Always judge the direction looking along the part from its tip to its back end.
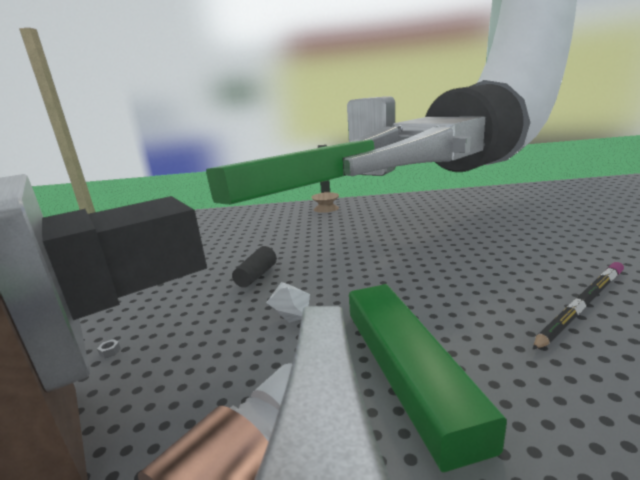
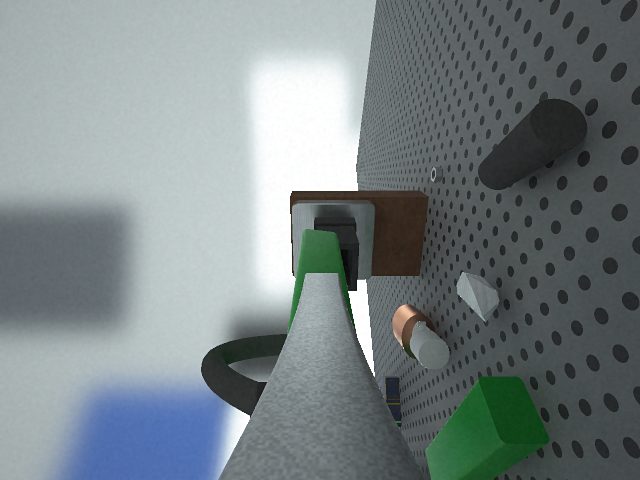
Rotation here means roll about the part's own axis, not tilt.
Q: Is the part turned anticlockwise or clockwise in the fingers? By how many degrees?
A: Anticlockwise, 7°
